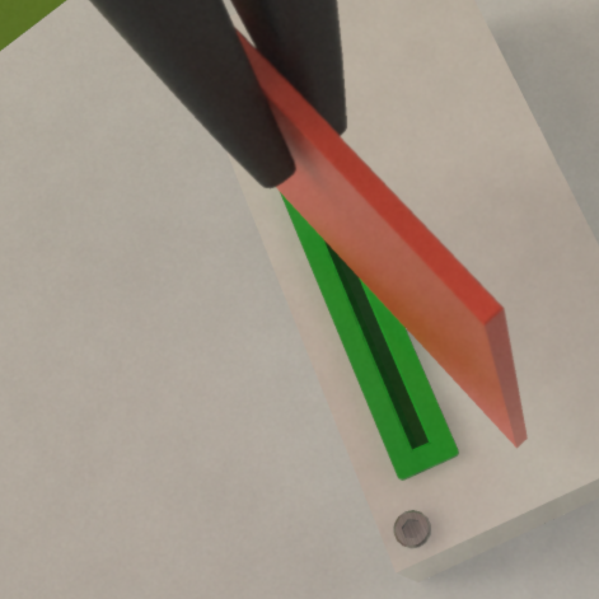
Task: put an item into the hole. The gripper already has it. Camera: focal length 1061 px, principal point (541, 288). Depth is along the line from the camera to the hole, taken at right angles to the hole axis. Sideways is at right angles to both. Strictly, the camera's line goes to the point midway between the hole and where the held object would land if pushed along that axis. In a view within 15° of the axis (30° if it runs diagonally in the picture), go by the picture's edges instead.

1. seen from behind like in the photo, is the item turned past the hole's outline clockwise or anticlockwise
anticlockwise
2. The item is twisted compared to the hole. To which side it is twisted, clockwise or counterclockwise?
Counterclockwise
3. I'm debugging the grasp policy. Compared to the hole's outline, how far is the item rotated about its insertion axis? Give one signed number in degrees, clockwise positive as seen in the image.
-18°
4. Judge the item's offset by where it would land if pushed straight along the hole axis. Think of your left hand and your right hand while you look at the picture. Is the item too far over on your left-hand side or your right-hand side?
It's too far over on the right-hand side.
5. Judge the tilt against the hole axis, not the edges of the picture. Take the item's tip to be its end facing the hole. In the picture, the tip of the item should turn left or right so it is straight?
left
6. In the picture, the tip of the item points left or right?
right
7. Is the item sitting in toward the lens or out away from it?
in
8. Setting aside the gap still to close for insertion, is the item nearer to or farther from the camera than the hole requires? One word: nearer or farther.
nearer
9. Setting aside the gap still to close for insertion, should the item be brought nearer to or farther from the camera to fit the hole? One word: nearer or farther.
farther
